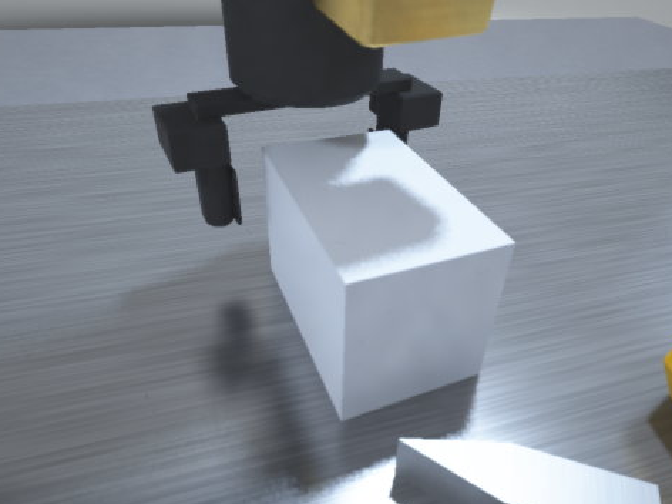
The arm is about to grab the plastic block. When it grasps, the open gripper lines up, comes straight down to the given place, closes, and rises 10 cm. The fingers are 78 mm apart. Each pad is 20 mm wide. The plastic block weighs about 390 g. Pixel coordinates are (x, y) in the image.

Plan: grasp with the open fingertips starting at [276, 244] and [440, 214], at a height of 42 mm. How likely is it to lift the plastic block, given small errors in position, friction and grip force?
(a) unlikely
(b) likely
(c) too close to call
b
